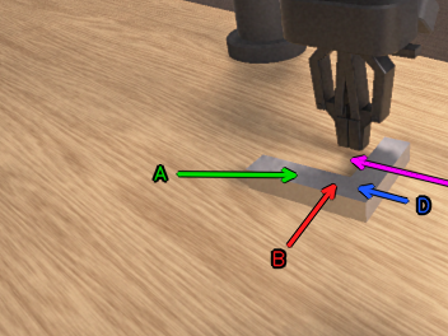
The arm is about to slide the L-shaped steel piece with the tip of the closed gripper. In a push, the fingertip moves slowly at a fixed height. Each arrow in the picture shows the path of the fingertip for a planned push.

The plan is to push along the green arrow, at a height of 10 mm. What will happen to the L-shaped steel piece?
It slides along with almost no turn.
